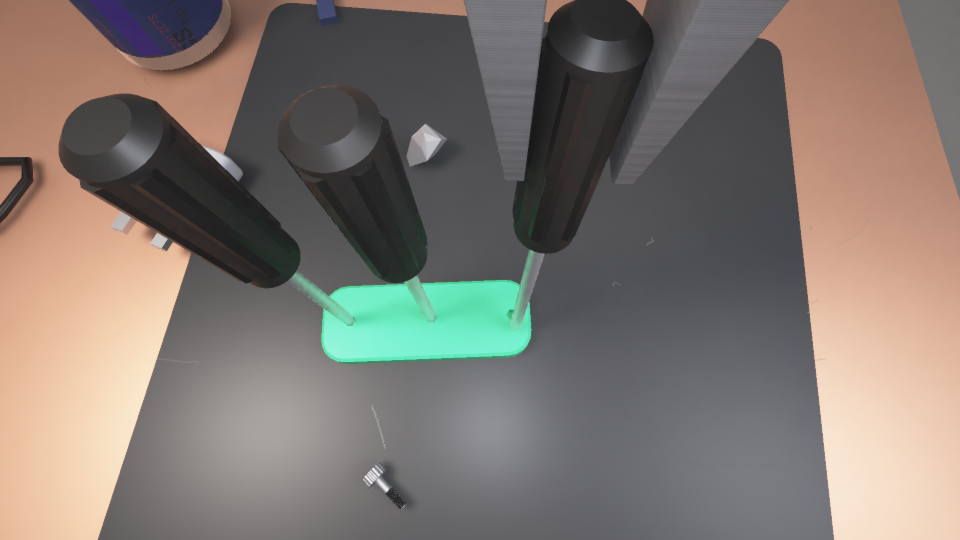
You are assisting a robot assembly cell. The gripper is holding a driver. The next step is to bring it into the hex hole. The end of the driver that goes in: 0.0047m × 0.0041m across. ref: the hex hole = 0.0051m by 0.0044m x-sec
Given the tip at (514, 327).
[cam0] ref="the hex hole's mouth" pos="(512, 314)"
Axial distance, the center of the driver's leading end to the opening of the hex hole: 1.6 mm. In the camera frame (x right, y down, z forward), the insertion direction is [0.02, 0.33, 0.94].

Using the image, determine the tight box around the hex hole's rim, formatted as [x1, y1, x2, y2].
[506, 309, 517, 319]
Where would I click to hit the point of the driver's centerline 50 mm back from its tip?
(528, 281)
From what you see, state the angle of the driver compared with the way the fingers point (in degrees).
2.4 deg
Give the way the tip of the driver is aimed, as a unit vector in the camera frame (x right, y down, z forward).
[-0.03, 0.44, 0.90]
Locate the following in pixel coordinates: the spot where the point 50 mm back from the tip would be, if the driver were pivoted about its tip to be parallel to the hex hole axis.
(521, 297)
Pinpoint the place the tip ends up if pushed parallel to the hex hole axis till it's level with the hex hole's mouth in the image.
(514, 327)
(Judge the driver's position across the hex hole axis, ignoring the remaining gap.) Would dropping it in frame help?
No
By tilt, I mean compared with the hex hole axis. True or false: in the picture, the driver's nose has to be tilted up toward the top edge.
True
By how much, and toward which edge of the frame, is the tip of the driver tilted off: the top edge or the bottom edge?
6.6° toward the bottom edge
